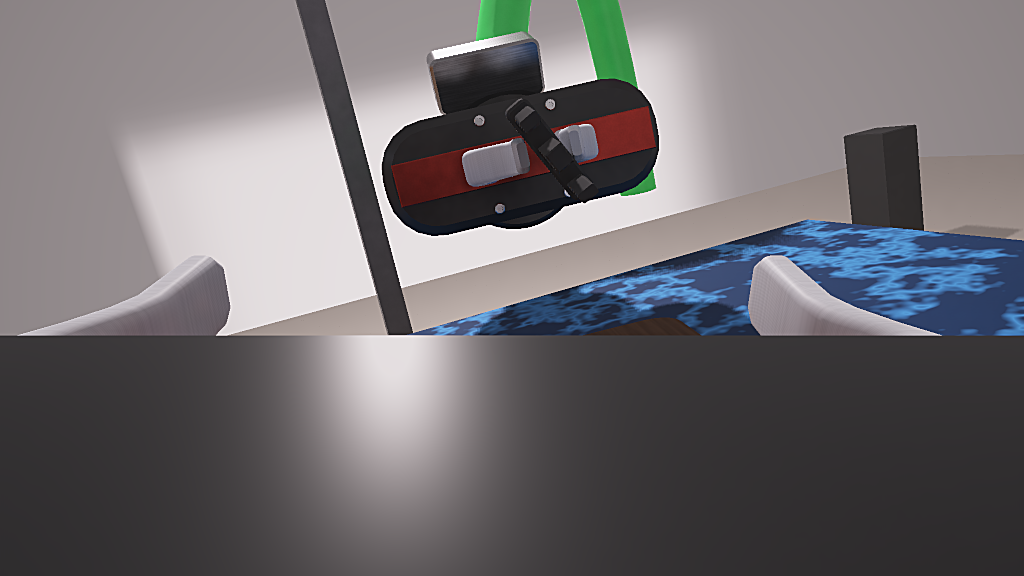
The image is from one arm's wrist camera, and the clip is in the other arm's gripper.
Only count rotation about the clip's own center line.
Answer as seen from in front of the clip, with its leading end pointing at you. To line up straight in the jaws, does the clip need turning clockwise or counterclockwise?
clockwise

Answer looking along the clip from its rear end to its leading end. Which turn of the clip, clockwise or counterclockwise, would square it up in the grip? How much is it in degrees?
counterclockwise, 28 degrees

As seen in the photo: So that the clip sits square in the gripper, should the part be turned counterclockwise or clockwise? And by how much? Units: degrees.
clockwise, 28 degrees
